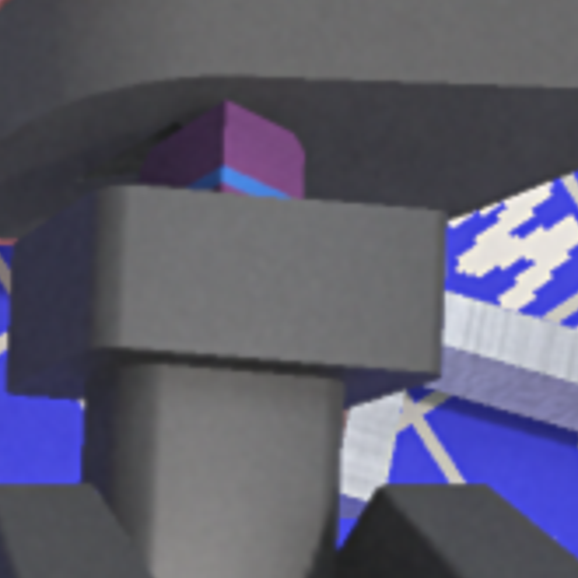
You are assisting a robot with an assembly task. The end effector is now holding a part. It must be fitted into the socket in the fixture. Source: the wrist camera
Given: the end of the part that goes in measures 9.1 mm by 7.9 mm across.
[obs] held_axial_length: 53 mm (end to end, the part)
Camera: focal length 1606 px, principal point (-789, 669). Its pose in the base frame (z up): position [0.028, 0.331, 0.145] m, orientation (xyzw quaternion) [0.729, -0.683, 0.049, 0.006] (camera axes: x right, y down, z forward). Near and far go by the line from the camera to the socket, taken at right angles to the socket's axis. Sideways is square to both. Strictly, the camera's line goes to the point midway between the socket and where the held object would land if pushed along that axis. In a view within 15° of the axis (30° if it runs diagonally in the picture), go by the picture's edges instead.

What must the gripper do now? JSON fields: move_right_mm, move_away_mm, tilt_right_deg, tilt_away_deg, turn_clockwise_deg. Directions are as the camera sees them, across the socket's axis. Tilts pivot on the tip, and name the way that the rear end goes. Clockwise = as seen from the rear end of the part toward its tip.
{"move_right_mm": -3.3, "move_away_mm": 4.2, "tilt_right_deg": 4, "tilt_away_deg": 3, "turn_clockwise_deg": 5}

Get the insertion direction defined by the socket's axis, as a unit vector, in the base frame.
[1.00, 0.06, 0.00]

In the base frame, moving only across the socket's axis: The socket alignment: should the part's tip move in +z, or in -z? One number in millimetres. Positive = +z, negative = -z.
-5.3

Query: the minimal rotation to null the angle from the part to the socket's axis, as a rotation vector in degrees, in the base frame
[0, 0, 5]

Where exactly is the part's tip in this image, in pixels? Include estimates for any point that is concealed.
(222, 128)

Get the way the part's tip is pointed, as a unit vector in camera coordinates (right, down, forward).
[0.08, -0.99, 0.07]

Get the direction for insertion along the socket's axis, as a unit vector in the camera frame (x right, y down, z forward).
[0.00, -1.00, 0.06]

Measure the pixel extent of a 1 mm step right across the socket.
17.6

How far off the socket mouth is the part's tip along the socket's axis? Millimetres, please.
0.4 mm

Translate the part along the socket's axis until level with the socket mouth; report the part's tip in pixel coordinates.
(222, 122)

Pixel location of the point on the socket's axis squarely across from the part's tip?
(164, 159)

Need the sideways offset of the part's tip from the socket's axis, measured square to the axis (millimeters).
5.3 mm
